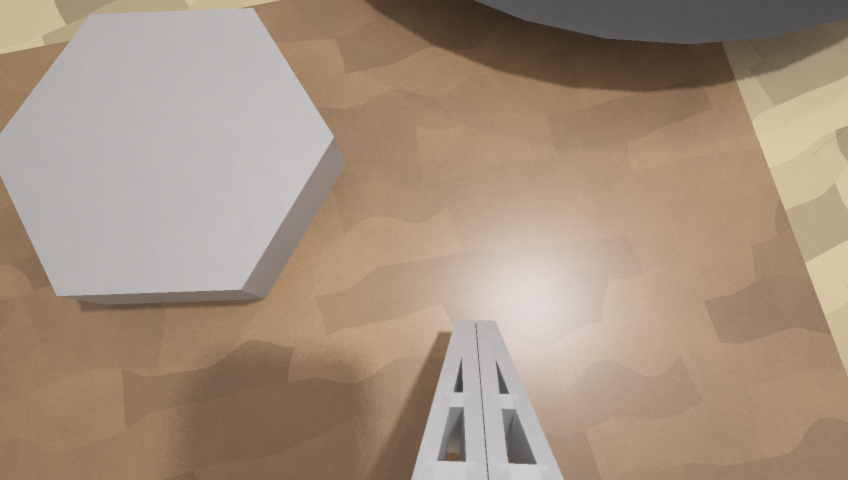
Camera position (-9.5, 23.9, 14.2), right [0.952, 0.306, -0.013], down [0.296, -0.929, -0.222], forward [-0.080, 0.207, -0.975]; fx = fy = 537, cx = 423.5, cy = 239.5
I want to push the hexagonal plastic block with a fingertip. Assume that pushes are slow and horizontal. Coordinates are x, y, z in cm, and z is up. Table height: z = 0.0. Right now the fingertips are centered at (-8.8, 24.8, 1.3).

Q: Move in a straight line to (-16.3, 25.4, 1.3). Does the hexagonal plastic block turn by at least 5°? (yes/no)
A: yes

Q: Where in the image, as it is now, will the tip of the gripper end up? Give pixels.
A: (192, 217)

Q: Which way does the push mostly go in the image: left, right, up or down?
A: left

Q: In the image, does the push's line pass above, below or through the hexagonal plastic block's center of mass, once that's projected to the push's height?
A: Below it
